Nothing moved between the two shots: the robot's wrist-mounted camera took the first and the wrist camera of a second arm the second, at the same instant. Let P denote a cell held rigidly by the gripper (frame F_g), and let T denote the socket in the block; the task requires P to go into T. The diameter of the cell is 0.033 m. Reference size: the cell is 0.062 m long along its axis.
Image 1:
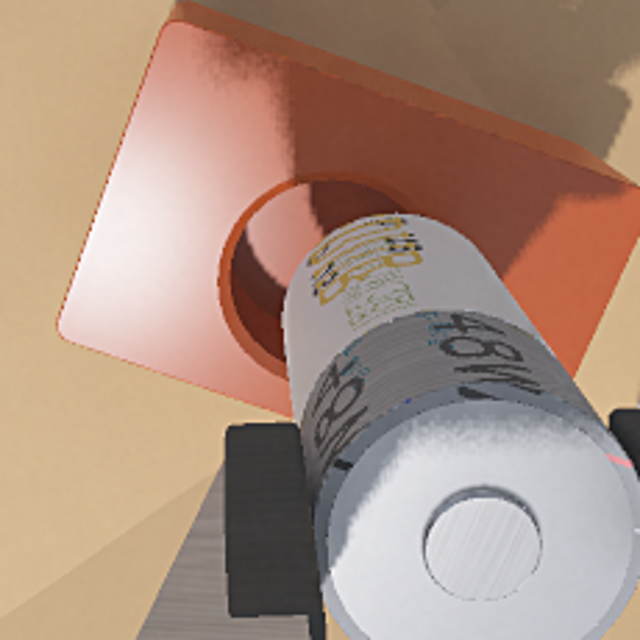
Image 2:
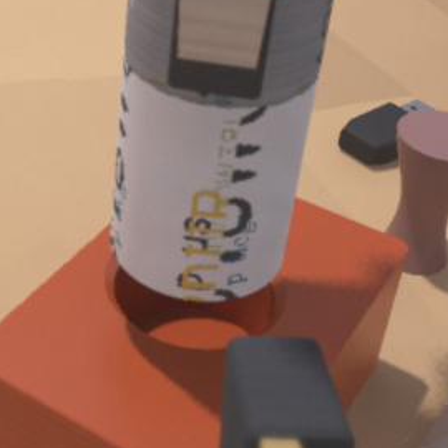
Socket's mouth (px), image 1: [331, 282]
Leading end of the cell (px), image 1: [392, 318]
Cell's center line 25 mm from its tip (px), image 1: [419, 388]
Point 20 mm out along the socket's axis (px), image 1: [343, 326]
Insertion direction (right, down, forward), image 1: [0.01, -0.20, 0.98]
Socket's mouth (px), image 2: [195, 282]
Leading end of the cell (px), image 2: [196, 243]
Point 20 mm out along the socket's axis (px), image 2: [205, 205]
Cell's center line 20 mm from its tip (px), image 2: [207, 157]
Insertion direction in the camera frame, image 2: [-0.05, 0.83, 0.55]
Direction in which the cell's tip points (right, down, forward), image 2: [-0.05, 0.83, 0.55]
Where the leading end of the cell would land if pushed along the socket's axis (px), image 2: [188, 307]
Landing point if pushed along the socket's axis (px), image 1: [378, 283]
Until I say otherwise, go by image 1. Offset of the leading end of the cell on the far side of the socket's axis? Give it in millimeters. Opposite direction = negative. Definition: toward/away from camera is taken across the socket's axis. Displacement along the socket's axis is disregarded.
+2.6
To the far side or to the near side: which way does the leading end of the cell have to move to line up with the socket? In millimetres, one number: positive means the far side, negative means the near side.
-2.6
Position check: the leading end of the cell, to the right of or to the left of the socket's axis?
Right
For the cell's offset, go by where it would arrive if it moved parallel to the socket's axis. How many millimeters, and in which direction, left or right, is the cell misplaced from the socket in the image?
7.2 mm, right
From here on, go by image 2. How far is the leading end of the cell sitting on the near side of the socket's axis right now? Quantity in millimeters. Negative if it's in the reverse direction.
+7.6
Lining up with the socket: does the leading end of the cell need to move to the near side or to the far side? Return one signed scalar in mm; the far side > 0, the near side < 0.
+7.6
